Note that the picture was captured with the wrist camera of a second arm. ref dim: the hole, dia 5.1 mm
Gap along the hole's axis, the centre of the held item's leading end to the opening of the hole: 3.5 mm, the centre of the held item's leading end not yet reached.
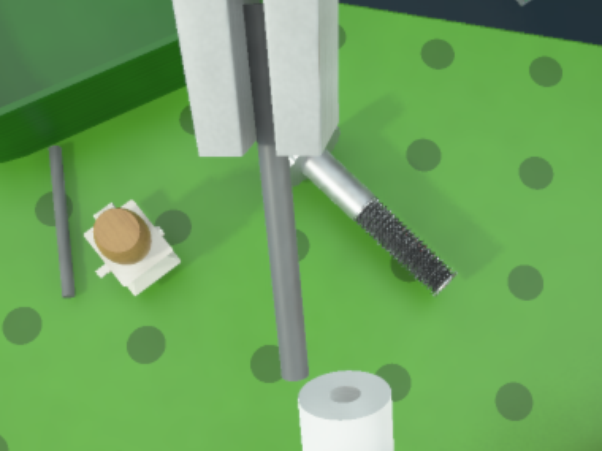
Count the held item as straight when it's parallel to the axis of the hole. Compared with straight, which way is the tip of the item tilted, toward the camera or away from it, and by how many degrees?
Toward the camera, 1.9°
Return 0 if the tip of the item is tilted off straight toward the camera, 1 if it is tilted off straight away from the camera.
0
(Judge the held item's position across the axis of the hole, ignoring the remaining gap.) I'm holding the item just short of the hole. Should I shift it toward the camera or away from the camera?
I should shift it toward the camera.
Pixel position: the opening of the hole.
(344,394)
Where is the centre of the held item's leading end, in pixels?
(295,374)
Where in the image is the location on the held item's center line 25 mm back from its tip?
(280,223)
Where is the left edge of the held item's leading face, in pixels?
(281,376)
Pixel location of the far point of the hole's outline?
(343,385)
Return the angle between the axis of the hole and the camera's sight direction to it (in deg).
58.5
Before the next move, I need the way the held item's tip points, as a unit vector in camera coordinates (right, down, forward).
[0.06, 0.94, 0.33]
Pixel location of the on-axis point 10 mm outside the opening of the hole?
(341,337)
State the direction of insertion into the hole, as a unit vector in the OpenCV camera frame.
[0.05, 0.93, 0.36]
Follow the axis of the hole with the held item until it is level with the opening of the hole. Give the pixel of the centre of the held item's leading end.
(297,393)
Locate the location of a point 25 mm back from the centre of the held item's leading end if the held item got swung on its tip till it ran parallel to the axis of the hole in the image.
(281,224)
